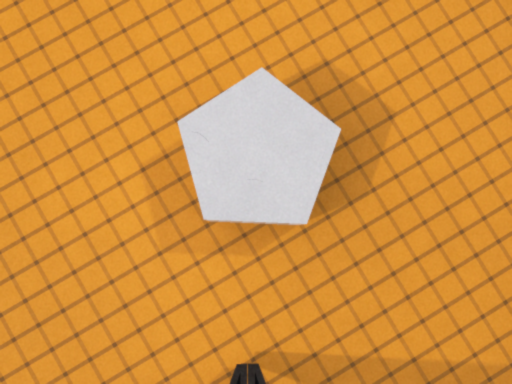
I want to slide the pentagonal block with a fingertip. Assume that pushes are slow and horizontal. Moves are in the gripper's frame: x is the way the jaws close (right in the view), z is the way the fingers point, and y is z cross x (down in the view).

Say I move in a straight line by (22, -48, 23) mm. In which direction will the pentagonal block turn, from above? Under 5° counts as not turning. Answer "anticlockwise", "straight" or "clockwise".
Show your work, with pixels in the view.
The push goes from (247, 368) to (310, 209).
In the view, it goes mostly up.
The center of mass is at (257, 158).
The push's line passes right of the center of mass.
Pushing up, right of the center of mass, turns it counterclockwise.
Answer: anticlockwise
